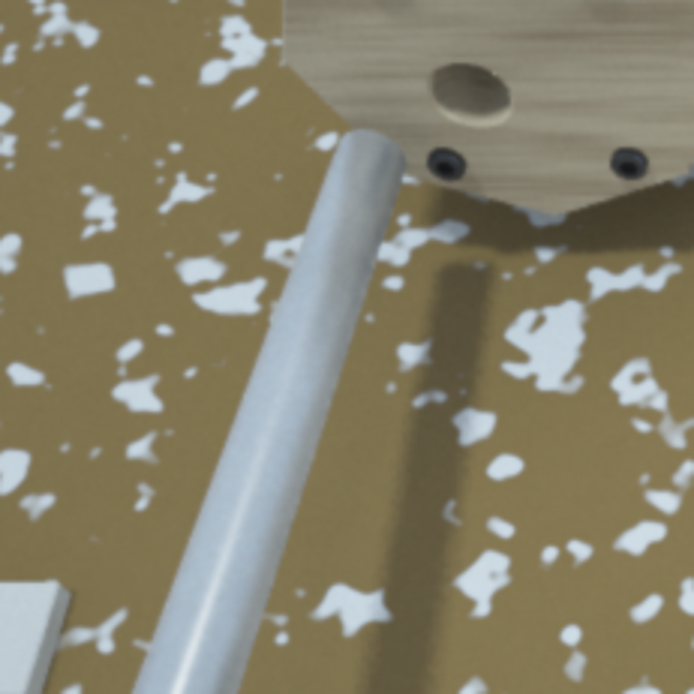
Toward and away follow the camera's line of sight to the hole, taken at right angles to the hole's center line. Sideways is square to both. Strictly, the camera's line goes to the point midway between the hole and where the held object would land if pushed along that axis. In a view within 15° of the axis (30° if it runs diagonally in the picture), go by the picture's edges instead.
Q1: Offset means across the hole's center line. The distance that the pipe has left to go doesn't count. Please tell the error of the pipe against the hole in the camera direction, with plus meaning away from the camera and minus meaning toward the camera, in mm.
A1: +11.2 mm
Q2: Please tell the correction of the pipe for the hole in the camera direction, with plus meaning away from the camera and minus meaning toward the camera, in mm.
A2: -11.2 mm
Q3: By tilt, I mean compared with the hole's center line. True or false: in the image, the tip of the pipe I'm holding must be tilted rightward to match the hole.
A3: False
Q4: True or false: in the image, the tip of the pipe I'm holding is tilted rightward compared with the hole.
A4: True
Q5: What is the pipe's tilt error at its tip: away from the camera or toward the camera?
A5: The tip is off by 6° away from the camera.
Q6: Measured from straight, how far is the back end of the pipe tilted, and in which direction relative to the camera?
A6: 6°, toward the camera
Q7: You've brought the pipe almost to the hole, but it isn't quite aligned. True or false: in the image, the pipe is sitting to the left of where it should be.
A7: True
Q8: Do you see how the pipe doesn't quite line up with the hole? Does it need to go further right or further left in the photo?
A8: It needs to go further right.
